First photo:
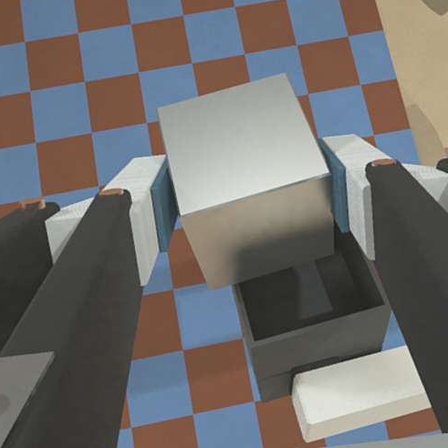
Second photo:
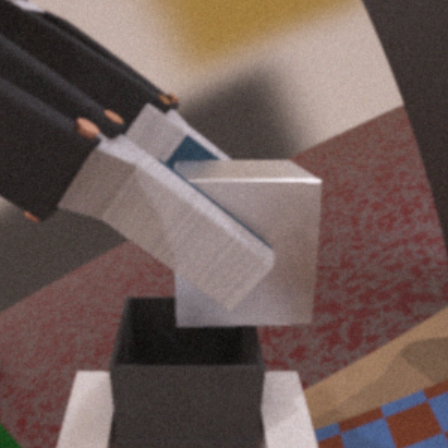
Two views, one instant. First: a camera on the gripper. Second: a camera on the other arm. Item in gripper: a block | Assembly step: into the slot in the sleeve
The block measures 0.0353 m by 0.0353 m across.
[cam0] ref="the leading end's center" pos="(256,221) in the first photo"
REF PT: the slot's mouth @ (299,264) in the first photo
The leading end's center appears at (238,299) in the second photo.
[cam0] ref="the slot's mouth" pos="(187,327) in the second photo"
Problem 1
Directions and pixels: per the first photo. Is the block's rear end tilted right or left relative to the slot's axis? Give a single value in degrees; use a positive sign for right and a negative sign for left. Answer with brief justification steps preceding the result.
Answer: Leading end at (256,221)
30 mm back along its center line: (241,158)
If it were straight, that would be at (247,154)
The difference has a component of 6.0 px left
At about 3.97 px/mm, that's 6.0 / 3.97 = 1.5 mm
Its rear end leans asin(1.5 / 30) = 3° that way, so its leading end points right
Answer: -3

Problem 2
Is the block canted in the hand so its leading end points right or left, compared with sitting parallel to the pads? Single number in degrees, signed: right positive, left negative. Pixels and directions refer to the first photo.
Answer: 4

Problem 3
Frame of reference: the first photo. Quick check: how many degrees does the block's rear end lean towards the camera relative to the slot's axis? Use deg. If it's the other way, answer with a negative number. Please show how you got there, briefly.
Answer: If it were straight, the block would be seen about 34° from end-on
It's seen about 32° from end-on
Its rear end leans 34 - 32 = 2° towards the camera, so its leading end points away from the camera
Answer: 2

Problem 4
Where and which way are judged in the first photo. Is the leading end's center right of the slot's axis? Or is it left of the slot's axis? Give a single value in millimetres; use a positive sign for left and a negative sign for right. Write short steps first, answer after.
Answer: Leading end at (256,221), slot at (299,264)
Gap along the axis ≈ 4.8 mm
Pushed straight in, it lands at (257,229)
Its miss has a component of 39.2 px left
Scale that way ≈ 3.44 px/mm
Offset = 39.2 / 3.44 = 11.4 mm
Answer: 11.4

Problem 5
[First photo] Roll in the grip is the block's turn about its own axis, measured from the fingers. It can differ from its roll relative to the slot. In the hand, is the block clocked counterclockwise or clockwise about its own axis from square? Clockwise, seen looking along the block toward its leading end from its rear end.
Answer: counterclockwise

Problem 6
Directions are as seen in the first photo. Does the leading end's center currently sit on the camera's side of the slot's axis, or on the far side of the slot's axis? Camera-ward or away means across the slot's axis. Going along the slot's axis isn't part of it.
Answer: far side
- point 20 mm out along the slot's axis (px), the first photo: (298,226)
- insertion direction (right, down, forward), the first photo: [0.08, 0.64, 0.76]
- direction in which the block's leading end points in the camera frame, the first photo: [0.13, 0.61, 0.78]
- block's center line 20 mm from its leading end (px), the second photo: (239,233)
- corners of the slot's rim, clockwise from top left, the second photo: (130,298), (244,298), (259,364), (114,364)
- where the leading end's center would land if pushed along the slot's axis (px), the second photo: (237,313)

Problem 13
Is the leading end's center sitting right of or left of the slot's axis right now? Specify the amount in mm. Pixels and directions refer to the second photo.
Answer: 14.4 mm right

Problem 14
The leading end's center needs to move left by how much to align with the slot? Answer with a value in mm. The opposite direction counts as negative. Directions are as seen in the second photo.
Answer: 14.4

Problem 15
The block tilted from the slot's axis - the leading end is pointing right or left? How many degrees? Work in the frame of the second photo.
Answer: 2° right

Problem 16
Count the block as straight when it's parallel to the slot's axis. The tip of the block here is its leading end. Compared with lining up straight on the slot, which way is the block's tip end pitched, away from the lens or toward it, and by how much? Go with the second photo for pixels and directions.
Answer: Toward the lens, 3°

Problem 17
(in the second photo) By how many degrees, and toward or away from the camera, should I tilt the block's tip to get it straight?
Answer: 3 degrees, away from the camera.
